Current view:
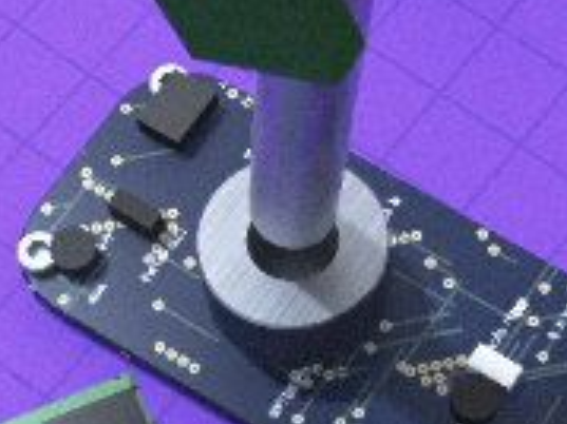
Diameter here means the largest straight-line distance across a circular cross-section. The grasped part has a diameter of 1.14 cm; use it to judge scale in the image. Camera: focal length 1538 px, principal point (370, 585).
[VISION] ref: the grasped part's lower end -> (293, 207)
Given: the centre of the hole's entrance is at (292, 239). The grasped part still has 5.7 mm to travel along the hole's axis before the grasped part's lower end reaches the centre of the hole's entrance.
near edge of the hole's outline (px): (297, 281)
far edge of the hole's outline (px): (288, 198)
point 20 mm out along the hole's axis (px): (283, 155)
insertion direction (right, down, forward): [0.01, 0.28, 0.96]
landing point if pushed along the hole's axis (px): (295, 229)
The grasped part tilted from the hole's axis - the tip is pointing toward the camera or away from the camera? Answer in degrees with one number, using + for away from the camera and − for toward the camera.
5
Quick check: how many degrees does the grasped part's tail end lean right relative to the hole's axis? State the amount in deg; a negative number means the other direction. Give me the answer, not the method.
6
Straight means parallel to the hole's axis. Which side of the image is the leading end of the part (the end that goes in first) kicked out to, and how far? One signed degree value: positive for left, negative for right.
6°
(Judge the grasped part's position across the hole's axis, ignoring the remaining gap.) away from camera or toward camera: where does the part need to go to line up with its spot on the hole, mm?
toward camera, 1.4 mm
